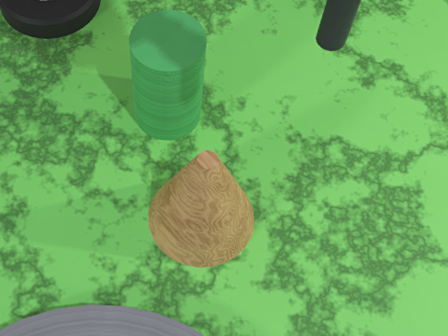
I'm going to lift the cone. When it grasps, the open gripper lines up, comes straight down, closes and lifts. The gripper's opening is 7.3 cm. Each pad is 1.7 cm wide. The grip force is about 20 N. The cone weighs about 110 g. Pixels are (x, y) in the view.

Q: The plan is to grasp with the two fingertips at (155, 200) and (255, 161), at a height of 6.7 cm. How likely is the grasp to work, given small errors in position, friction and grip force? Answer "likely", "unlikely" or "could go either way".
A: likely
